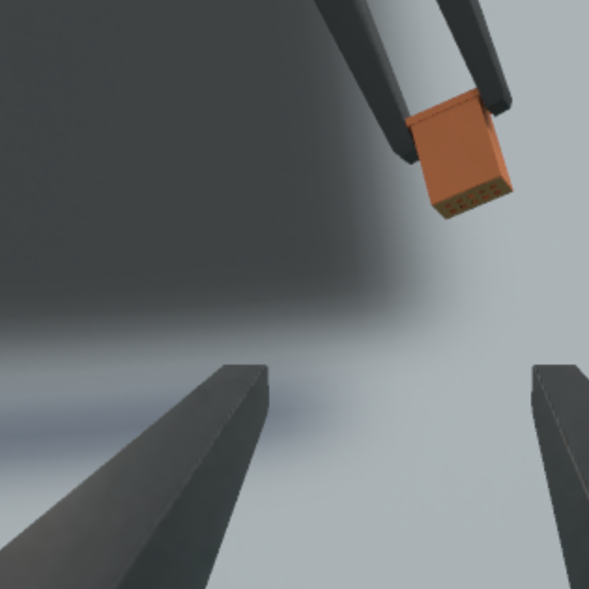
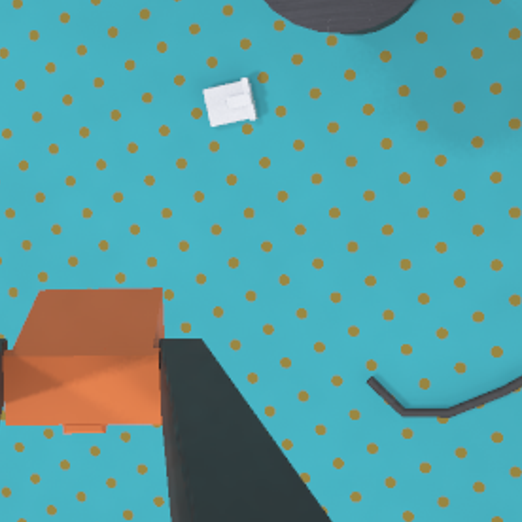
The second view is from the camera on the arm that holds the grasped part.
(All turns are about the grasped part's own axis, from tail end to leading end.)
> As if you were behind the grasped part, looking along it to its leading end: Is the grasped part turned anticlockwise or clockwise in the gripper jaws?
Anticlockwise
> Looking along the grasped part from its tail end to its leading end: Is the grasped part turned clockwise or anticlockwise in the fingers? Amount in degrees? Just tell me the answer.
Anticlockwise, 3 degrees
